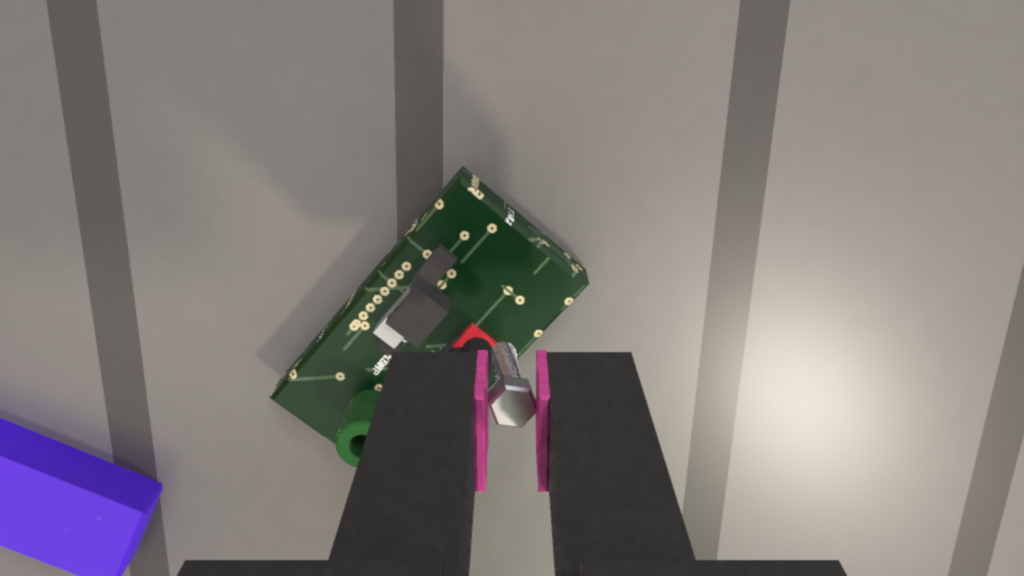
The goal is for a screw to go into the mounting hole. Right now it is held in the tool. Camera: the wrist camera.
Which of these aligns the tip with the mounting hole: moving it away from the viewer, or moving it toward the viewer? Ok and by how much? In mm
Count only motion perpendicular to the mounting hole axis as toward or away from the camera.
22 mm away
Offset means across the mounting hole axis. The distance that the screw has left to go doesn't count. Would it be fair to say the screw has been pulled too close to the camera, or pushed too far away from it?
pulled
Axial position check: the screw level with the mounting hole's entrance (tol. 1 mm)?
Yes
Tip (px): (503, 351)
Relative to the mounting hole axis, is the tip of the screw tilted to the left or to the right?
Left
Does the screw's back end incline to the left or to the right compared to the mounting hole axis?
Right
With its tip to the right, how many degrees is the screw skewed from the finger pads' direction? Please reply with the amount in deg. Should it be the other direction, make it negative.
-5
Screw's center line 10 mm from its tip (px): (508, 379)
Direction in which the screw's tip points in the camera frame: [-0.09, -0.34, 0.94]
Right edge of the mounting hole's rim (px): (375, 448)
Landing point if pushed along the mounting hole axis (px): (503, 351)
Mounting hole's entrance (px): (362, 446)
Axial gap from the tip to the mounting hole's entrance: 0 mm
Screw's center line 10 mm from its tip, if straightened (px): (502, 379)
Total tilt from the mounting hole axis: 5°
